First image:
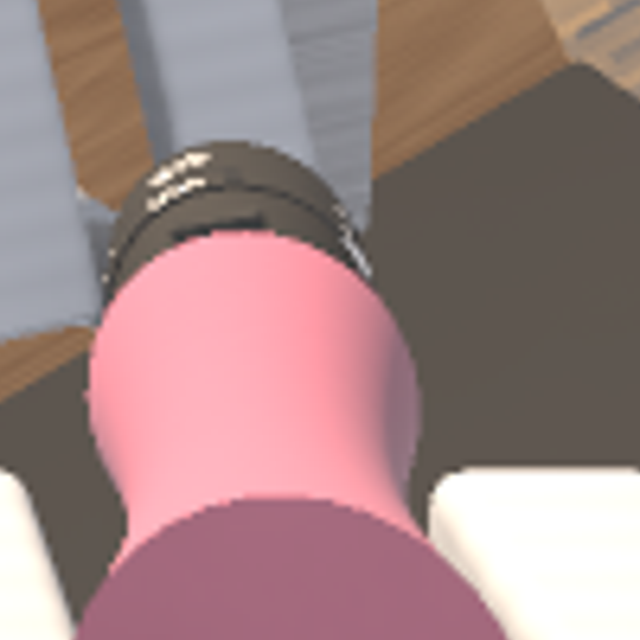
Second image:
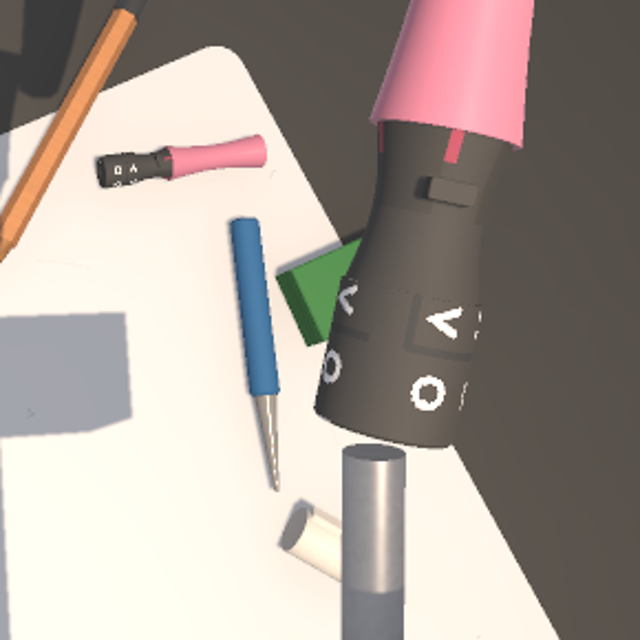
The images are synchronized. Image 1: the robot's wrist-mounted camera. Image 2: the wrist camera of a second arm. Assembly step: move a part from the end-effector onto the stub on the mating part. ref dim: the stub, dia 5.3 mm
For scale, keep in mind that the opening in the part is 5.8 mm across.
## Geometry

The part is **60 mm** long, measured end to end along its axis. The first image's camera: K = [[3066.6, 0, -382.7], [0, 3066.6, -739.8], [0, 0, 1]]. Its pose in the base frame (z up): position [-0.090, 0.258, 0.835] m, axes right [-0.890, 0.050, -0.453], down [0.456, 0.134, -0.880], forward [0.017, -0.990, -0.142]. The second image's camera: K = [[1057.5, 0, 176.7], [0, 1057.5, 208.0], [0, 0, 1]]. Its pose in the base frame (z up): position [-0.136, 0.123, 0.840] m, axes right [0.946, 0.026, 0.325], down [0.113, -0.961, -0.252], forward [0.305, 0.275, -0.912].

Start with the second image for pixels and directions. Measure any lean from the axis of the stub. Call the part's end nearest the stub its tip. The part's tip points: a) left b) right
a
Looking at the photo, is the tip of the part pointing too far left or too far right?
It's pointing too far left.
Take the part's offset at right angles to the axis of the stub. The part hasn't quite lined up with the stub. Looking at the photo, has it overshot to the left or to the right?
It has overshot to the right.
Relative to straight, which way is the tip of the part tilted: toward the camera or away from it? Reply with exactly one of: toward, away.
toward
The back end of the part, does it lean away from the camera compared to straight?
Yes
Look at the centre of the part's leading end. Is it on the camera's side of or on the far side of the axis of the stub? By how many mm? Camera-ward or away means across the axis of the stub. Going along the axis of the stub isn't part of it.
camera's side, 4.4 mm
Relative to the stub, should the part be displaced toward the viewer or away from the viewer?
Away from the viewer
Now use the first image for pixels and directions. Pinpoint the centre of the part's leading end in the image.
[235, 268]
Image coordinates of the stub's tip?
[234, 362]
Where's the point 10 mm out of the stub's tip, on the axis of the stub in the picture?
[287, 398]
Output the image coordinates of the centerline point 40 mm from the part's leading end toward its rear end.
[267, 520]
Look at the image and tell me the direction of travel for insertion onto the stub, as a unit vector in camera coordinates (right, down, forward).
[-0.03, 0.20, 0.98]
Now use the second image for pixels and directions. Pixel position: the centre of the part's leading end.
[381, 428]
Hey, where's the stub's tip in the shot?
[373, 451]
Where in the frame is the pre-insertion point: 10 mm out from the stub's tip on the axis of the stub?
[374, 334]
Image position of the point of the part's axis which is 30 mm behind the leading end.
[459, 62]
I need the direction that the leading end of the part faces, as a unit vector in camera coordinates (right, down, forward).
[-0.21, 0.98, 0.01]
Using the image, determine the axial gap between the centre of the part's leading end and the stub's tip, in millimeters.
3.2 mm
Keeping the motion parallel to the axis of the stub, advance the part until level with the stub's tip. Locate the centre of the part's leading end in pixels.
[381, 467]
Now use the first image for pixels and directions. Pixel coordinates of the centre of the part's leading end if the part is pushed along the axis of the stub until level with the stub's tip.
[219, 260]
